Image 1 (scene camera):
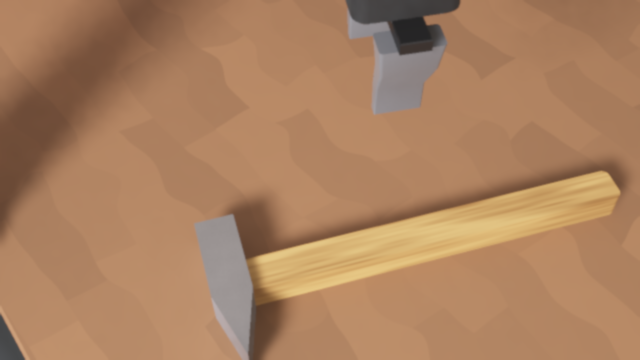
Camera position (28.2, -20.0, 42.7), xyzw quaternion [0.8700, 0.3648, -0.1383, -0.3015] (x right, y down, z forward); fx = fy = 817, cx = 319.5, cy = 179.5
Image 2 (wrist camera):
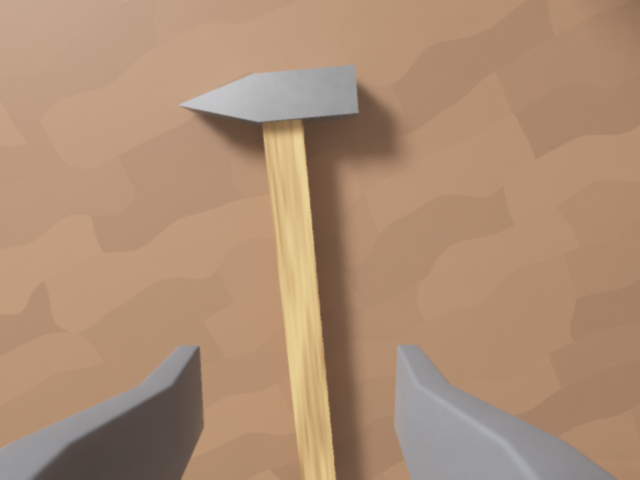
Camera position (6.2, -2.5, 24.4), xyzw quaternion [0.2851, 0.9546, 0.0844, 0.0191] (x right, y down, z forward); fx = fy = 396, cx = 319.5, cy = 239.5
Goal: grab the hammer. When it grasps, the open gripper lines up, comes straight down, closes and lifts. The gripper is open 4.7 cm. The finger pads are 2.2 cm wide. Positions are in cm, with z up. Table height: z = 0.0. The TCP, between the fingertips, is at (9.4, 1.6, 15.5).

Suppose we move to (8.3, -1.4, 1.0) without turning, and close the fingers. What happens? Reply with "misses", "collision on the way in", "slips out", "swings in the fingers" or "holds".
holds
